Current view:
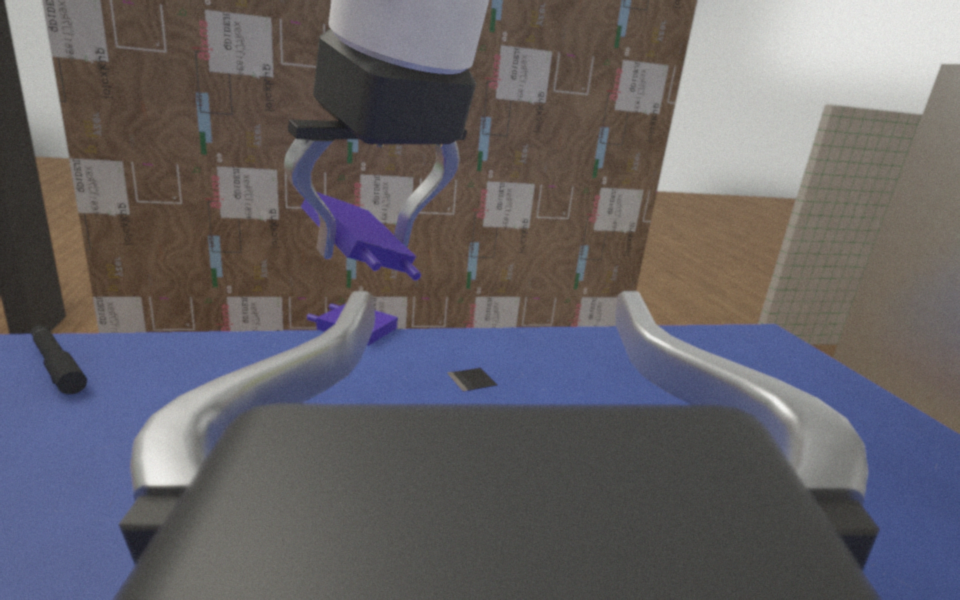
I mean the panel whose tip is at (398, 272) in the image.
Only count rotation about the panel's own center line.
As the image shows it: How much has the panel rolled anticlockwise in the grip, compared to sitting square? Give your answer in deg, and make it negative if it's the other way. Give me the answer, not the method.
-22
